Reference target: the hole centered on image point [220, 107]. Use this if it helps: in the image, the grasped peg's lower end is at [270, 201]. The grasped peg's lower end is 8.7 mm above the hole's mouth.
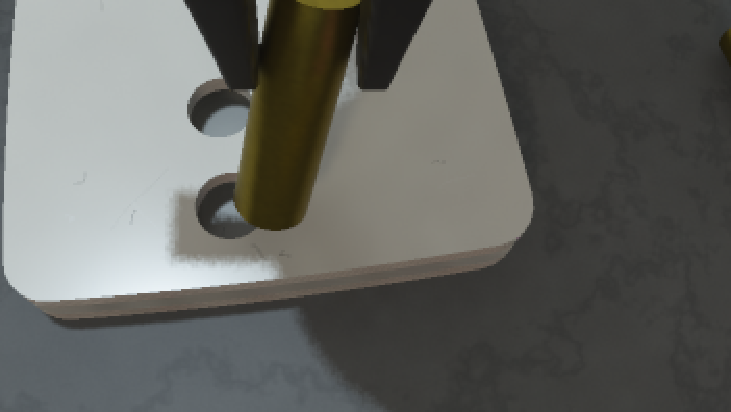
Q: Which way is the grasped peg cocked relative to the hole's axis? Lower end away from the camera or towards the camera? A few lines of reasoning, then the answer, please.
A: Lower end at [270, 201]
30 mm back along its center line: [299, 74]
If it were straight, that would be at [262, 128]
The difference has a component of 54.8 px away from the camera
At about 5.9 px/mm, that's 54.8 / 5.9 = 9.3 mm
Its upper end leans asin(9.3 / 30) = 18° that way, so its lower end points towards the camera
Answer: Towards

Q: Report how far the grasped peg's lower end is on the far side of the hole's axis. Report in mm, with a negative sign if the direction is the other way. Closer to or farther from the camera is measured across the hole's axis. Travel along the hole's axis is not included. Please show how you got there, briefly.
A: Lower end at [270, 201], hole at [220, 107]
Gap along the axis ≈ 8.7 mm
Pushed straight in, it lands at [272, 217]
Its miss has a component of 117.8 px towards the camera
Scale that way ≈ 4.64 px/mm
Offset = 117.8 / 4.64 = 25.4 mm
Answer: -25.4

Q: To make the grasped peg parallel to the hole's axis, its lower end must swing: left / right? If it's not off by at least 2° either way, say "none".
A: Right

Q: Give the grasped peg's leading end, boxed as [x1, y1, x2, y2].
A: [233, 174, 307, 230]

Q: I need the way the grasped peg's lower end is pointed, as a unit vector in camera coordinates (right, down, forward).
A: [-0.18, 0.78, 0.60]
